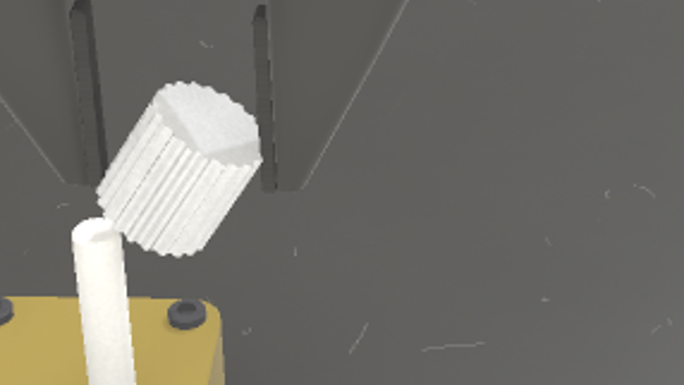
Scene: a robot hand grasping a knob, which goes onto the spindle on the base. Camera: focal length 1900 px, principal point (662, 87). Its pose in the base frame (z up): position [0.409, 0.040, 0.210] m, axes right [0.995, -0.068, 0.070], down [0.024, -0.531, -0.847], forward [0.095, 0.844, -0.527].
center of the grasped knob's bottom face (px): (152, 213)
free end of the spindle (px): (95, 230)
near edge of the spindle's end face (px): (96, 242)
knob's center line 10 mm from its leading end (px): (184, 165)
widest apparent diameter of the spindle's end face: 43 px
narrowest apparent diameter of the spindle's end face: 24 px
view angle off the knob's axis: 55 deg
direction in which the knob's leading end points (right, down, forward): [-0.57, 0.72, 0.39]
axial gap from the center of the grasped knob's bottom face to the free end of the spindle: 4.7 mm
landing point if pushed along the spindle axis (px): (155, 238)

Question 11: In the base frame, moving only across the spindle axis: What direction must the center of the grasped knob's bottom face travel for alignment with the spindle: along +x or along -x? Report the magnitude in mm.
9.0 mm -x

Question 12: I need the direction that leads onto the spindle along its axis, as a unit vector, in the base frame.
[0.00, 0.00, -1.00]

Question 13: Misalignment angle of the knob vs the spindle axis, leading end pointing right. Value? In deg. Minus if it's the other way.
-30

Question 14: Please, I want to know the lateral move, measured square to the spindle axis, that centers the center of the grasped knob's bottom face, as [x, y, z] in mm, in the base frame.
[-9.0, 1.9, 0.0]

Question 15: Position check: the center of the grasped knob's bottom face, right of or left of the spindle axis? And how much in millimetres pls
8.4 mm right

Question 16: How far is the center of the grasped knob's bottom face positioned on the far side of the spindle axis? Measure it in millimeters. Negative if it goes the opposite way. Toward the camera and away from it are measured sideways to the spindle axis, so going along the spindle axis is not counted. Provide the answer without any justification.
-3.9

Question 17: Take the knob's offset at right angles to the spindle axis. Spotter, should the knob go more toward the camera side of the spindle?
No
